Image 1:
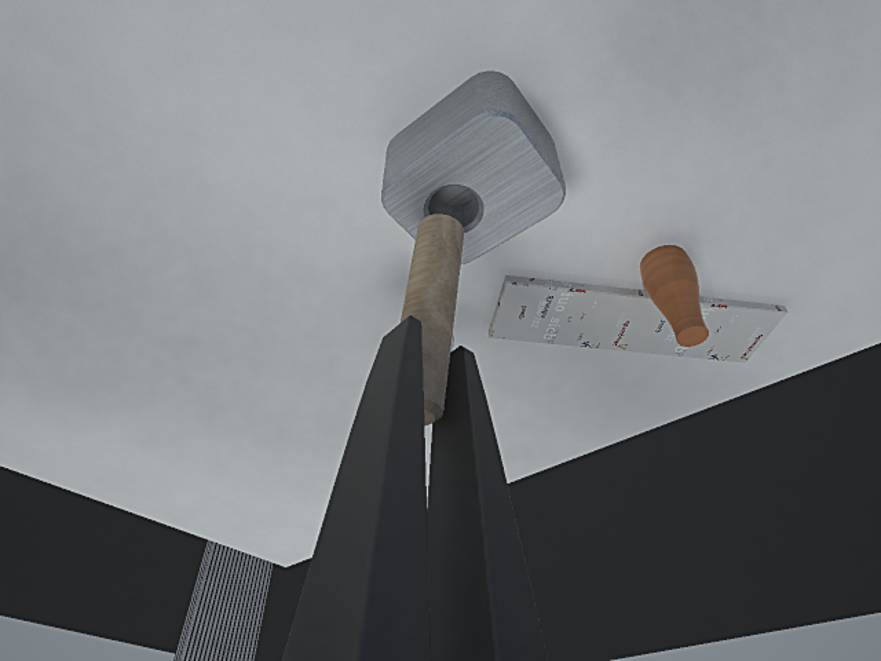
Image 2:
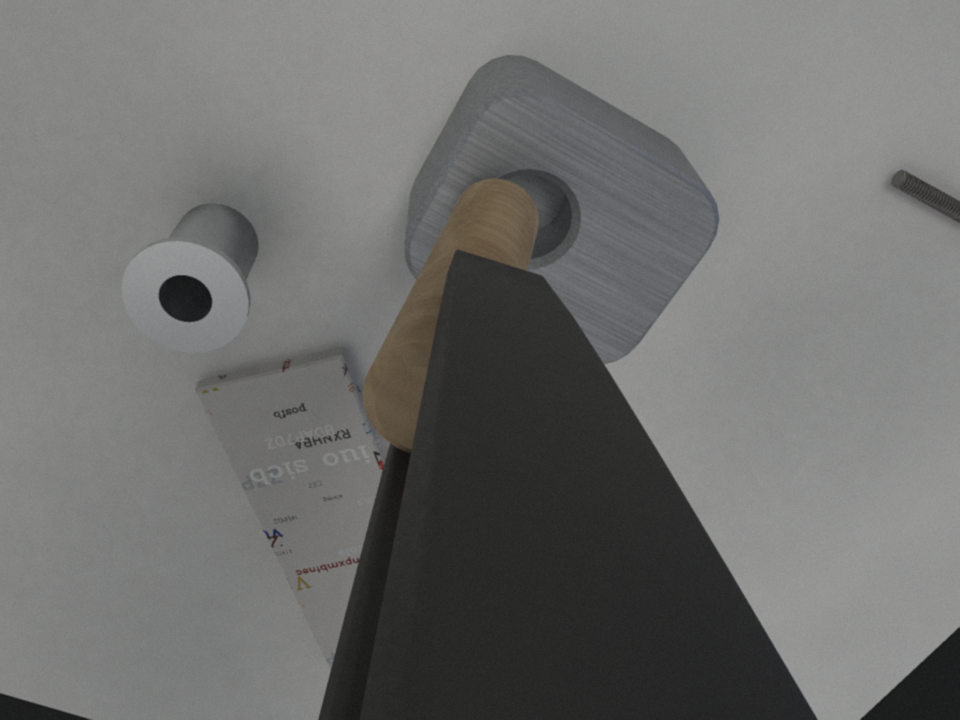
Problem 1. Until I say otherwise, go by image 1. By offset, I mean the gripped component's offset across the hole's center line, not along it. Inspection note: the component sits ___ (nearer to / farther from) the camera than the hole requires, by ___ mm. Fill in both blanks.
Farther from, 4.5 mm

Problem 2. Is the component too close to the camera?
No.

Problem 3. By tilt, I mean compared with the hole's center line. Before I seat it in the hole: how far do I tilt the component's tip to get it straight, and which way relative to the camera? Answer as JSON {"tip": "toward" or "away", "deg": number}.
{"tip": "away", "deg": 7.6}

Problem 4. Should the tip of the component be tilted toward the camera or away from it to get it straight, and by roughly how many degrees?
Away from the camera, 7.6°

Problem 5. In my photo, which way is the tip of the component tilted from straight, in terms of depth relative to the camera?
Toward the camera

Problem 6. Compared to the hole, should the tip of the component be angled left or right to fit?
Left.

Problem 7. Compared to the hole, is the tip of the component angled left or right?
Right.

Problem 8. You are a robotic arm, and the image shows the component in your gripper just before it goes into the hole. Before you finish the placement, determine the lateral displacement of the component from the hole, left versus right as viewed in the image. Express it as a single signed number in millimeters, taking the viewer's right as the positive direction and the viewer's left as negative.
-4.1 mm

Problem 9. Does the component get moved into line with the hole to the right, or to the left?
right
